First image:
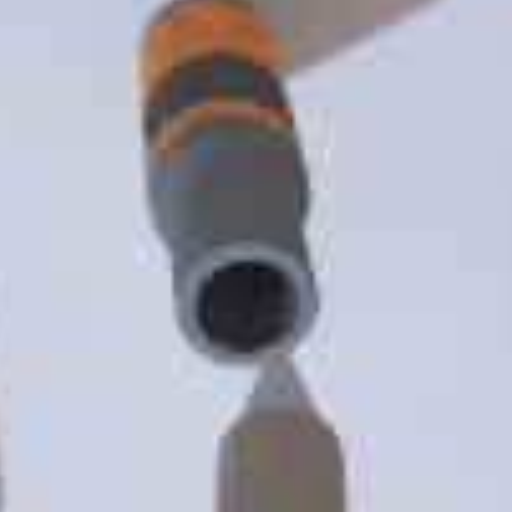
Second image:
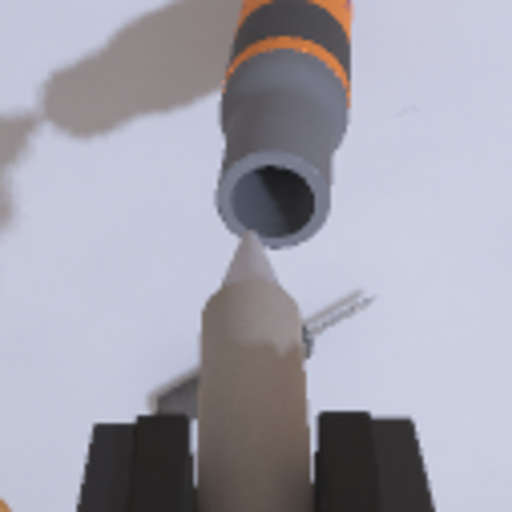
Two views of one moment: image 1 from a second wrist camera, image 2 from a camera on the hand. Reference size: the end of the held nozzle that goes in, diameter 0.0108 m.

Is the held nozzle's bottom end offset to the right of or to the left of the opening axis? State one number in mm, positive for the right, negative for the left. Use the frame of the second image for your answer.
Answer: -3
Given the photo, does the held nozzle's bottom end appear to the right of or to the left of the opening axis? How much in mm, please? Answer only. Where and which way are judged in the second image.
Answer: Left, 3 mm
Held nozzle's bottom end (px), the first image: [278, 351]
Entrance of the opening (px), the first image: [247, 307]
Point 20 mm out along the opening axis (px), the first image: [263, 401]
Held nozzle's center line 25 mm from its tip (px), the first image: [280, 486]
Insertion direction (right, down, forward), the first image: [-0.11, -0.58, 0.81]
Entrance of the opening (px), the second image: [272, 202]
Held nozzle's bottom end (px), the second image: [249, 236]
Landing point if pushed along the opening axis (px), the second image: [255, 200]
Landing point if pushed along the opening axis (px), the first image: [270, 307]
